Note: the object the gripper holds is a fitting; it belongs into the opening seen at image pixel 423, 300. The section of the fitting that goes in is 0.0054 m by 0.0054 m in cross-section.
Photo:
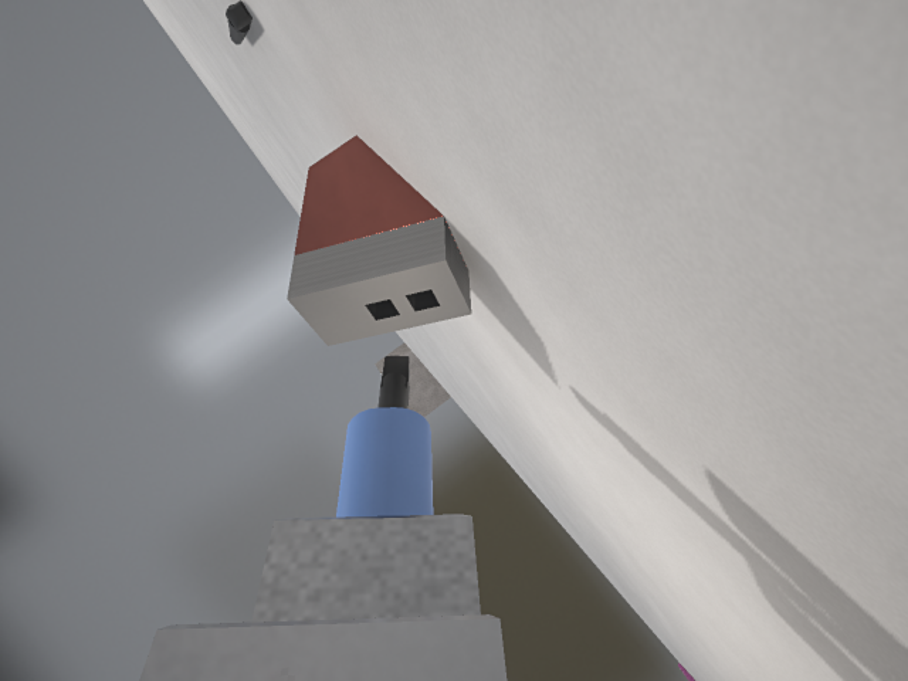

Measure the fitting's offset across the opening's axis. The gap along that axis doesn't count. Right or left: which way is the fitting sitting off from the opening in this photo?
left

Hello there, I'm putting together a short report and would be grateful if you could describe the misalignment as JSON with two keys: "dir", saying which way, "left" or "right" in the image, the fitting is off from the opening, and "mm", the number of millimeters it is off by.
{"dir": "left", "mm": 5.5}

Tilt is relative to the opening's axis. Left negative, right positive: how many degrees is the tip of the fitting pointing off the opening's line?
1.9°

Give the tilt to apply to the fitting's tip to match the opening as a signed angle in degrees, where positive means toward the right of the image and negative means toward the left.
-1.9°

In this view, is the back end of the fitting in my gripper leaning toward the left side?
Yes

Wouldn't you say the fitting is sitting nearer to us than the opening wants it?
No

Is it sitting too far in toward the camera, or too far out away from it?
Too far out away from it

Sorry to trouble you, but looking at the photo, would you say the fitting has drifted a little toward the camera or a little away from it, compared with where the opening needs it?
away

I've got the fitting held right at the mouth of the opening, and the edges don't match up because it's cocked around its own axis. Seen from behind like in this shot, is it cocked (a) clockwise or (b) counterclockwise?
a

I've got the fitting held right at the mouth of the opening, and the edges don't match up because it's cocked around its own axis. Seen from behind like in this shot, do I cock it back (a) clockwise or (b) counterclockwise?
b

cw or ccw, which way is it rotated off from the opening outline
cw

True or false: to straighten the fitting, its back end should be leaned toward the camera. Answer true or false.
false

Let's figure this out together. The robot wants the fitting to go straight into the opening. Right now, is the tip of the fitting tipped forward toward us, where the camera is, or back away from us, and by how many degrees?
Back away from us, 25.4 degrees.
